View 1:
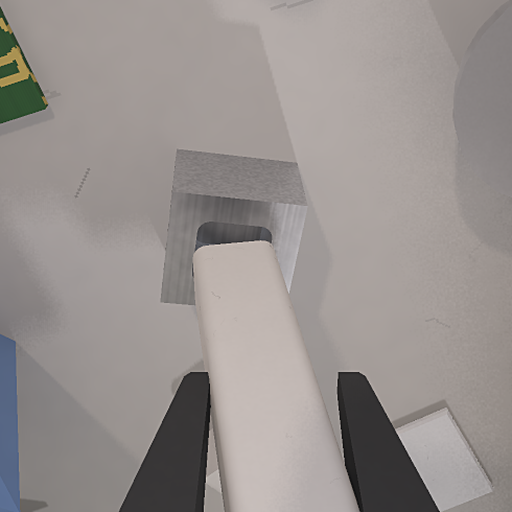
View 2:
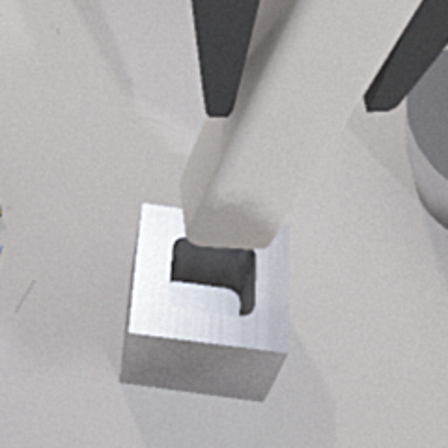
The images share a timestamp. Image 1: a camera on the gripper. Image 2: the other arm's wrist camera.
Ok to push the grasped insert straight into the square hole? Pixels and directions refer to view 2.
No. Tilt the grasped insert's back end 6° to the left, pivoting on its leading end. Twist it 9° clockwise, as seen from its back end. Shift the grasped insert 1.2 mm to the right and 3.7 mm toward the viewer. Then guide it straight in.
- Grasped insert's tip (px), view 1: (234, 276)
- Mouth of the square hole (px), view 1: (231, 255)
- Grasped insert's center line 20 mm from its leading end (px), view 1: (253, 361)
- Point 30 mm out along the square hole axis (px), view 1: (237, 371)
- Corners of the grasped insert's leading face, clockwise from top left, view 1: (192, 246), (274, 239), (273, 304), (195, 312)
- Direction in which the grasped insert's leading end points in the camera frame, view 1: [-0.17, -0.50, 0.85]
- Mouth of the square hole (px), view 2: (212, 275)
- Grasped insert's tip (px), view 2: (225, 209)
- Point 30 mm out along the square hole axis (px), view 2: (252, 153)
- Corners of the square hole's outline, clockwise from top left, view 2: (172, 234), (257, 245), (255, 318), (166, 307)
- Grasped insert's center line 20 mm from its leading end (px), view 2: (269, 123)
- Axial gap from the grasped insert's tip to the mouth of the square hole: 12.0 mm
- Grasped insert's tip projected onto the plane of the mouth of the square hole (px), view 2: (211, 254)
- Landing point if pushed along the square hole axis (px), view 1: (232, 237)
